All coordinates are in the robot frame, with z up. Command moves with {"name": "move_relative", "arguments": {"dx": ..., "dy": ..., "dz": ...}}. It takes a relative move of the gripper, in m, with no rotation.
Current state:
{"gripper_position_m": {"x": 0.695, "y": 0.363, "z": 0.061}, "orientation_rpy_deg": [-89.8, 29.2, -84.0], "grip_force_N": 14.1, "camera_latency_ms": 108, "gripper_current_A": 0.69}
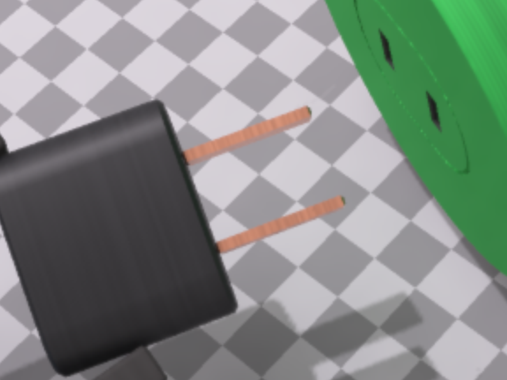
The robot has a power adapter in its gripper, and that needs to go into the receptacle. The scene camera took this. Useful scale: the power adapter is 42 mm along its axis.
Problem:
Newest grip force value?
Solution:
14.1 N
